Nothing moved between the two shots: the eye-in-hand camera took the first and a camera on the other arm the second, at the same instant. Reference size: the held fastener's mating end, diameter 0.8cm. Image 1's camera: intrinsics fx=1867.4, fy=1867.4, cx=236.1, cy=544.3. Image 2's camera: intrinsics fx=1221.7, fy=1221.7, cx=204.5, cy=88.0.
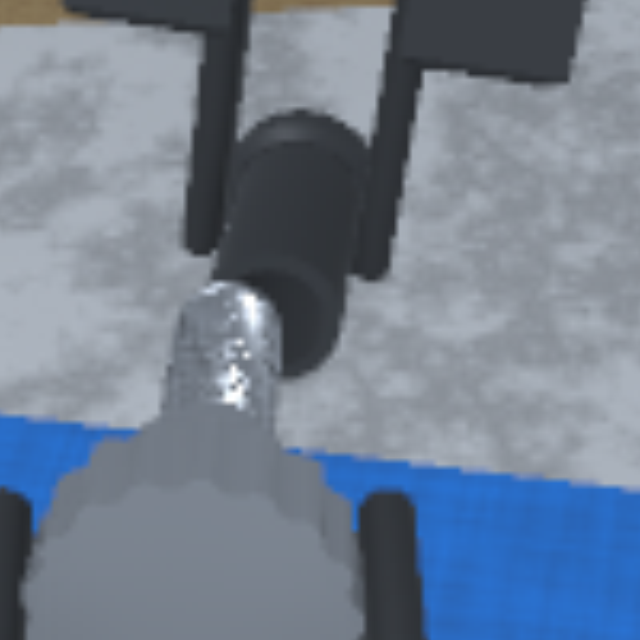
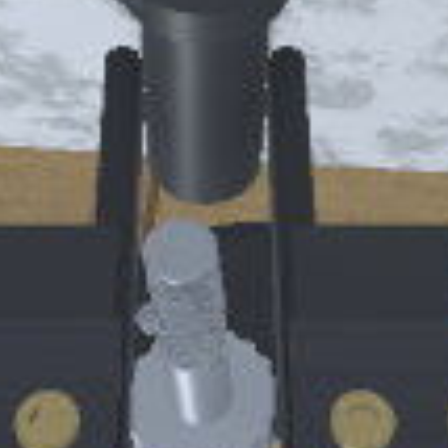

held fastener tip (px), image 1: (228, 330)
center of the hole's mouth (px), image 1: (271, 319)
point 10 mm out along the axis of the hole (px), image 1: (258, 377)
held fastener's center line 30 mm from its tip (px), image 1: (202, 540)
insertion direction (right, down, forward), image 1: [0.12, -0.54, 0.84]
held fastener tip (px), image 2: (179, 248)
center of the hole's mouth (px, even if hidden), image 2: (205, 156)
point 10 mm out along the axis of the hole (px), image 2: (205, 212)
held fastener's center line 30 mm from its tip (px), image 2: (199, 385)
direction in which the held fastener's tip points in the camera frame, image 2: [-0.06, -0.66, -0.75]
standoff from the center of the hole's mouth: 11 mm
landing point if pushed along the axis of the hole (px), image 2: (178, 189)
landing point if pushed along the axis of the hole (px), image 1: (244, 270)
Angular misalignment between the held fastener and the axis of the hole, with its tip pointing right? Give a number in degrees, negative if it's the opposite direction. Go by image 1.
-3
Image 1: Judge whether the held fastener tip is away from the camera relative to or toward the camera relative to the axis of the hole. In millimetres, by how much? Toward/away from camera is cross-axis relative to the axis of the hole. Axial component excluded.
toward, 4 mm
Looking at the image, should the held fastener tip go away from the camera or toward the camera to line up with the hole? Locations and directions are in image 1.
away
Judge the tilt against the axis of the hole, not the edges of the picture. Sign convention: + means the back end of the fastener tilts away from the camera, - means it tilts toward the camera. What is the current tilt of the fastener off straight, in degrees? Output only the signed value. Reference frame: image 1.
-3
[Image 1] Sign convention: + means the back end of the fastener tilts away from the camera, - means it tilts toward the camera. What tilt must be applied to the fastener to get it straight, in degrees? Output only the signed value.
+3
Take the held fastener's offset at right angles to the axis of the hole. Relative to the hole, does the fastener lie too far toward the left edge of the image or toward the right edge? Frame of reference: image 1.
It lies too far toward the left edge.
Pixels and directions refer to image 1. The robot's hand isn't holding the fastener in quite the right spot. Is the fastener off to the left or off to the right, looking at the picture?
It's off to the left.
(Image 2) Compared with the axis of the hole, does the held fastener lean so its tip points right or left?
left
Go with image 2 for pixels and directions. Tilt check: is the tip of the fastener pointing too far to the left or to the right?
left
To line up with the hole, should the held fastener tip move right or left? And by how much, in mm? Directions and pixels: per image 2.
right, 3 mm
